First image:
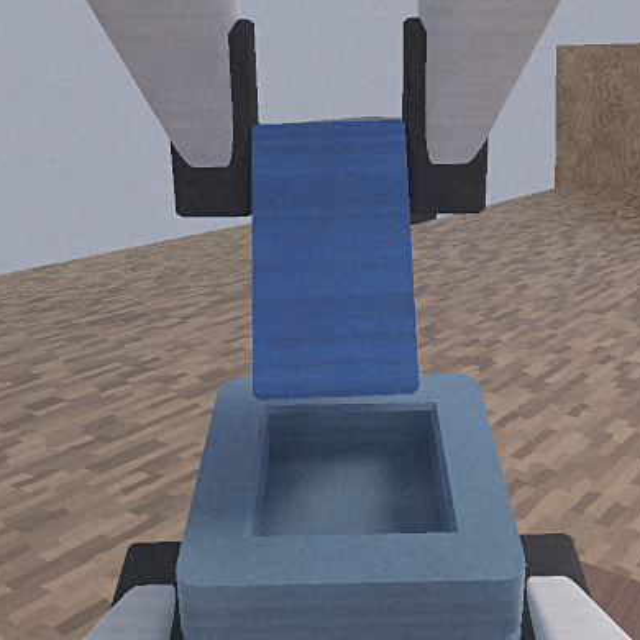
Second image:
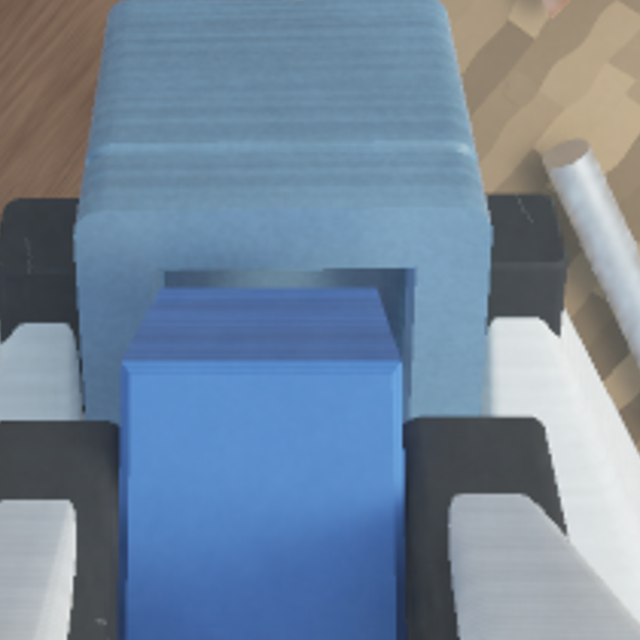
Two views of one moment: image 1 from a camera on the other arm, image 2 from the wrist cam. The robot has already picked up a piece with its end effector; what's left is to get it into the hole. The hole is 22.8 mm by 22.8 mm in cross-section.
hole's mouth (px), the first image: (350, 462)
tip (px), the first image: (337, 395)
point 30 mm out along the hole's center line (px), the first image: (347, 246)
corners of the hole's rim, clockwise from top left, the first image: (267, 408), (430, 405), (450, 527), (250, 531)
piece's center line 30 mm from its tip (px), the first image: (331, 168)
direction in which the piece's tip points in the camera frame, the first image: [0.04, 0.96, -0.26]
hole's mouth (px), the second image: (283, 370)
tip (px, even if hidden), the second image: (268, 402)
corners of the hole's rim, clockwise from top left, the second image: (158, 276), (407, 273), (400, 458), (166, 461)
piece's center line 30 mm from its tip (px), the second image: (262, 499)
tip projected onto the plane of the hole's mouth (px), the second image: (267, 340)
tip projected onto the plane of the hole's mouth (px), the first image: (338, 443)
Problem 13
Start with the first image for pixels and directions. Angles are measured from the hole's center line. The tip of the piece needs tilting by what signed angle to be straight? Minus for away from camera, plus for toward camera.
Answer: -34°
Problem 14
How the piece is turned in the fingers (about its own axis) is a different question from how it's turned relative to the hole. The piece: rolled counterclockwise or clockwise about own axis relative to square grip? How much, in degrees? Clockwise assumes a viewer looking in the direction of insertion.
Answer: 0°
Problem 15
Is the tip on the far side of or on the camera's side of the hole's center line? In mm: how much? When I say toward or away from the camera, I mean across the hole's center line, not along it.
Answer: far side, 3.7 mm
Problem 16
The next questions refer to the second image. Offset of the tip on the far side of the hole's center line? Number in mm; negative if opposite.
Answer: -3.7
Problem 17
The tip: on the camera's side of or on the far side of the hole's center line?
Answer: camera's side
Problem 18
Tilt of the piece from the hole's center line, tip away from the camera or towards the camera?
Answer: away
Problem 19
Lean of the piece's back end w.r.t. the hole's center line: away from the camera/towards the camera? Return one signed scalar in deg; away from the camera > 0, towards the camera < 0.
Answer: -34
